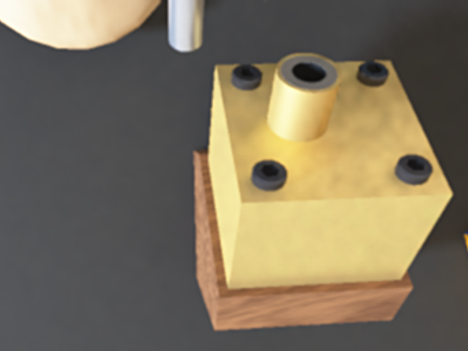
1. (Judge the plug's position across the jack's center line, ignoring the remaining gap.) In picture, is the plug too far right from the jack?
No
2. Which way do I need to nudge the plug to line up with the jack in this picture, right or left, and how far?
Right, 21 mm
